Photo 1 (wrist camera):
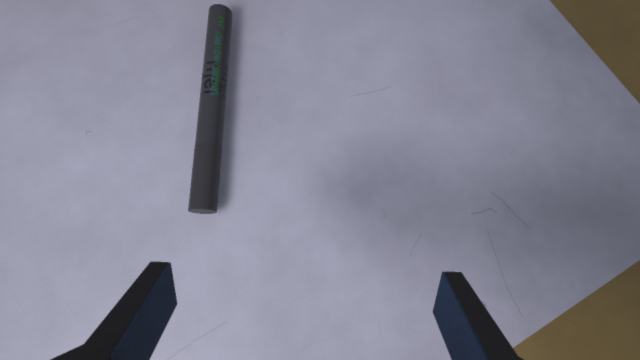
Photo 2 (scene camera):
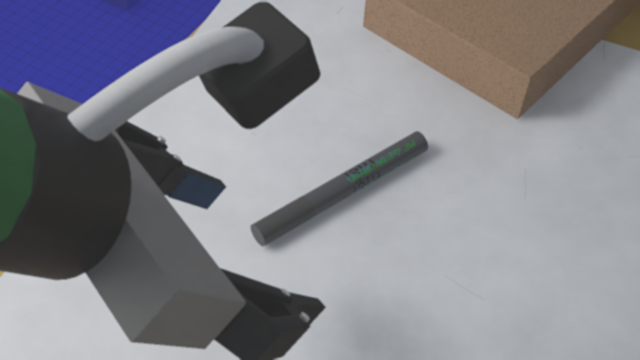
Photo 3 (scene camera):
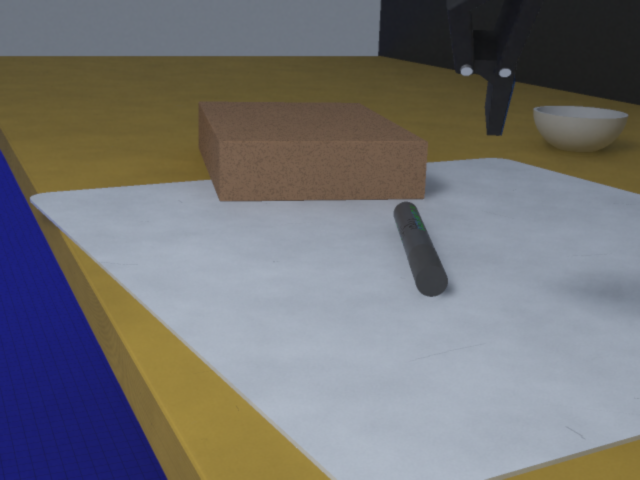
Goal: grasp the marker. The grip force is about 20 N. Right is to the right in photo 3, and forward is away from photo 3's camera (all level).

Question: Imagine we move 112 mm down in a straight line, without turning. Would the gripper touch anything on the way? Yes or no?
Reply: Yes
